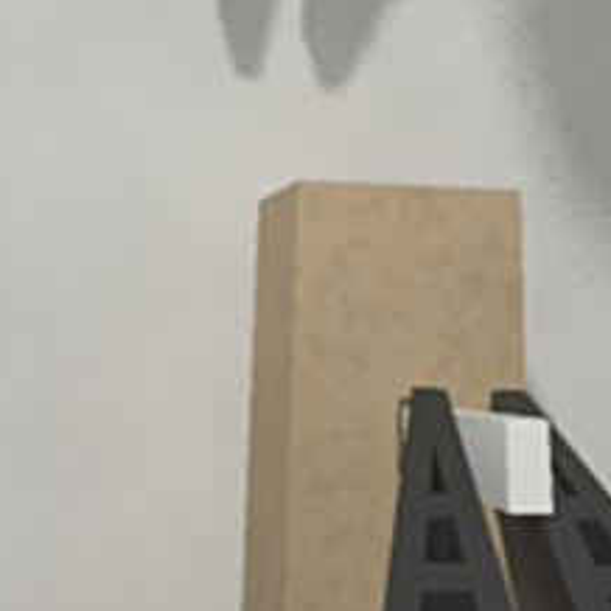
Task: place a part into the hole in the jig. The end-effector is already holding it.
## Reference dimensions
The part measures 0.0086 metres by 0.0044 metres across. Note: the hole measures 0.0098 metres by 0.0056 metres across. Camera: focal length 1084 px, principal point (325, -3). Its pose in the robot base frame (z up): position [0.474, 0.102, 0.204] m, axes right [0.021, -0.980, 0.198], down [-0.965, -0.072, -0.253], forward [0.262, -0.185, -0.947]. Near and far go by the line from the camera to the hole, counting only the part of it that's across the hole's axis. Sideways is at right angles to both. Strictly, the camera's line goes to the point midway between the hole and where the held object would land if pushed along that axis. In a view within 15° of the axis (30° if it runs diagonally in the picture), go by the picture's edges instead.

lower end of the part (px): (418, 438)
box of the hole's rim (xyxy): [400, 400, 437, 473]
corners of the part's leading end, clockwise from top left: (403, 406), (432, 406), (434, 471), (403, 471)
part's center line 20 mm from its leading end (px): (455, 447)
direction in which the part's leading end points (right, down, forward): [-0.15, 0.32, 0.93]
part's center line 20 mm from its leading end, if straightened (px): (463, 460)
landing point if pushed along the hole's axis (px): (415, 437)

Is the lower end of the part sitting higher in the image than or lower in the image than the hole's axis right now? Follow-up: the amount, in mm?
0 mm

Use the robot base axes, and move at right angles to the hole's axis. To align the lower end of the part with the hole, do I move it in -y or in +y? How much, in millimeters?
1 mm -y

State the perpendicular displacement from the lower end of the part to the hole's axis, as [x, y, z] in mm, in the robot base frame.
[0.1, -0.6, 0.0]

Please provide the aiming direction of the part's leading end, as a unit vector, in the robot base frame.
[-0.07, -0.05, -1.00]

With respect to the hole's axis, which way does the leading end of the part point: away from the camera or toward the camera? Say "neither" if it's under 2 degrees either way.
away

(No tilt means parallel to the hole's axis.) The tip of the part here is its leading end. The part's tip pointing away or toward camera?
away

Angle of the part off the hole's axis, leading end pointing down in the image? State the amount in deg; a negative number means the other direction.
3

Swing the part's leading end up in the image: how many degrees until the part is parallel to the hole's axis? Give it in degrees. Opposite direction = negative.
3

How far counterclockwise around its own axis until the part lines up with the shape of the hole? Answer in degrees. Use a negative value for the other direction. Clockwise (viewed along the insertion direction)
0
